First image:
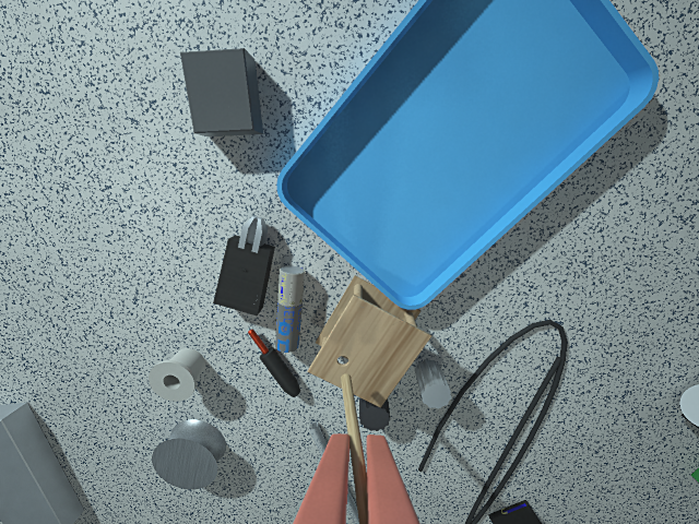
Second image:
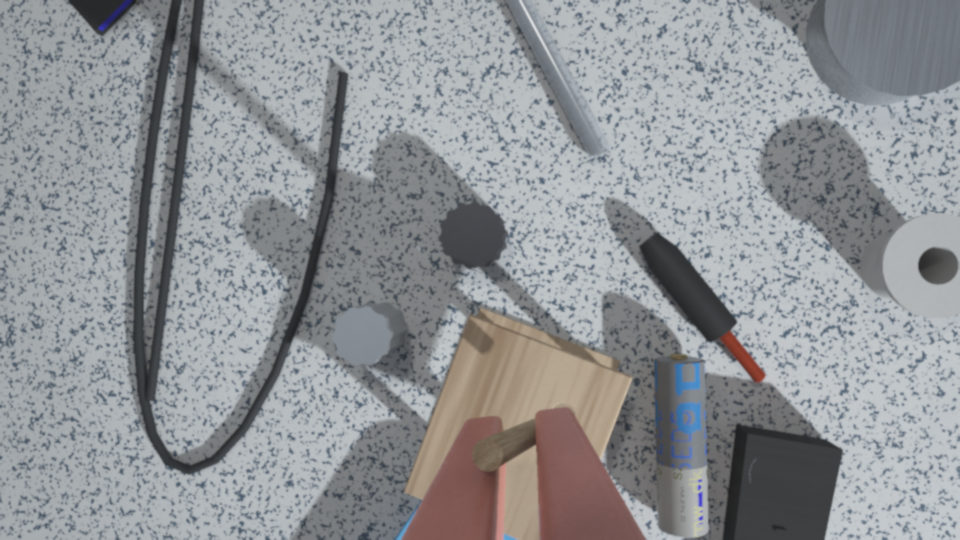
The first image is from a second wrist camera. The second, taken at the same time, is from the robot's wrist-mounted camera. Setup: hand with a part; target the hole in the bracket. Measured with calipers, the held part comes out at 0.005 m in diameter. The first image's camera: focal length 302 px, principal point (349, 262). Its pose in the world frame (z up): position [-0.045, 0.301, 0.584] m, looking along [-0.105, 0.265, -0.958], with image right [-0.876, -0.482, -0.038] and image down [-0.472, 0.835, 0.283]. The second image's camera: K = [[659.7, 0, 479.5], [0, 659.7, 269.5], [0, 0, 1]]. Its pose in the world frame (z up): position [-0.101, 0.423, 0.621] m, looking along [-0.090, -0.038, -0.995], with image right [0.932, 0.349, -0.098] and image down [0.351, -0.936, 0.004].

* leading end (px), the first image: (345, 377)
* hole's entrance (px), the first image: (343, 361)
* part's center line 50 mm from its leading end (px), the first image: (362, 489)
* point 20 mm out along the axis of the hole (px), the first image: (340, 386)
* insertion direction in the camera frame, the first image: [0.04, -0.28, 0.96]
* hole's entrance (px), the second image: (562, 414)
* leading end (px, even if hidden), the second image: (555, 421)
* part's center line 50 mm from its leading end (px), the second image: (506, 445)
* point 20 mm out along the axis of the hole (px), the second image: (565, 434)
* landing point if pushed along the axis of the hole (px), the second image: (554, 410)
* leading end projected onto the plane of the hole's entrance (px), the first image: (346, 363)

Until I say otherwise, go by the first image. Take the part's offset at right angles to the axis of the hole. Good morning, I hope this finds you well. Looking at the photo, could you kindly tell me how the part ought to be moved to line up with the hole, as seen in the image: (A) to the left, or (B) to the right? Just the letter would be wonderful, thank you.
A

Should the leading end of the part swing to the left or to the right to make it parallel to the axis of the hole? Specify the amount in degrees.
right, 10.0°

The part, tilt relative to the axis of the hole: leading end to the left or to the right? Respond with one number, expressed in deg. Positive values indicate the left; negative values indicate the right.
10.0

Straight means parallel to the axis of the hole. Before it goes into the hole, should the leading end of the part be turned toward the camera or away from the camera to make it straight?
away

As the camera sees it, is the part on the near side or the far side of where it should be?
the far side

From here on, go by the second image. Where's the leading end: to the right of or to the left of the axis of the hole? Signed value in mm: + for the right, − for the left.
-2.2

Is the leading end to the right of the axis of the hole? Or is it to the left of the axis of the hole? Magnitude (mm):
left, 2.2 mm
